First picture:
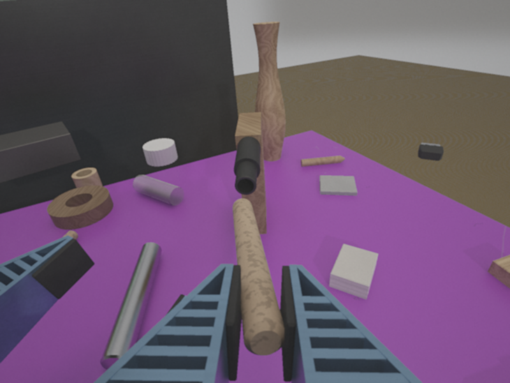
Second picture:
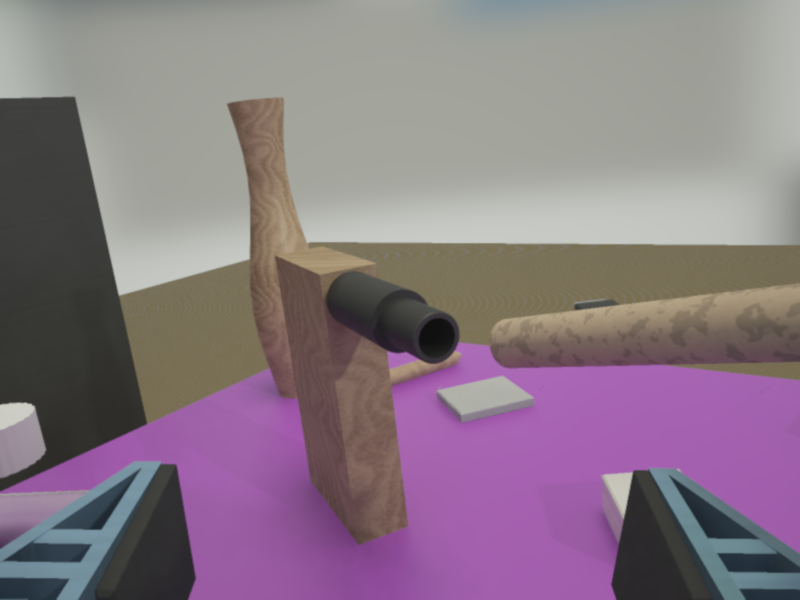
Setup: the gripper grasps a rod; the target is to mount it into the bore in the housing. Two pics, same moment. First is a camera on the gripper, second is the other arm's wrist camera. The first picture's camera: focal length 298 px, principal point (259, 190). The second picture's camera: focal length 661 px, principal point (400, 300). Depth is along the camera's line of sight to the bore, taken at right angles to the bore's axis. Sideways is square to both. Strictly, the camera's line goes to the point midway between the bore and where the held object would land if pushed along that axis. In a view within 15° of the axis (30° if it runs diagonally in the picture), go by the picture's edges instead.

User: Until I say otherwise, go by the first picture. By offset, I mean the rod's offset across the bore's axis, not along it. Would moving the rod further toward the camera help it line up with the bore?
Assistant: No

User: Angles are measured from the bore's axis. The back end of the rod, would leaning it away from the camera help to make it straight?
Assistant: Yes

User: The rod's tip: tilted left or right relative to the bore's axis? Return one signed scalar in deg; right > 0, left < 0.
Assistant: -5

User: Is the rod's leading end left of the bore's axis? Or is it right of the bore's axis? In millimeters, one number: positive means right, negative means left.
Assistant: -0.7

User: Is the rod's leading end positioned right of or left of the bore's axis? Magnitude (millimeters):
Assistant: Left, 0.7 mm

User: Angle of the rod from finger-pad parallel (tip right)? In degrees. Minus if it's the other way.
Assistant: -7
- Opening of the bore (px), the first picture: (245, 186)
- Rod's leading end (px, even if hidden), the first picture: (242, 206)
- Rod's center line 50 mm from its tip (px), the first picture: (252, 263)
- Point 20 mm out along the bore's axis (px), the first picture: (243, 207)
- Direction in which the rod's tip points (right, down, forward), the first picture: [-0.12, -0.29, 0.95]
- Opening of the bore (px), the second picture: (437, 338)
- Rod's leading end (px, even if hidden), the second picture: (504, 343)
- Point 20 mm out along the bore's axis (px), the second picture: (485, 361)
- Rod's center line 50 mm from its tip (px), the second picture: (770, 324)
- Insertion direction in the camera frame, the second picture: [-0.43, -0.17, 0.89]
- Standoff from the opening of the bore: 26.9 mm
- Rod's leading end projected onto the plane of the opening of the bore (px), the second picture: (435, 315)
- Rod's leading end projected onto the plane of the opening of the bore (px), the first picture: (245, 177)
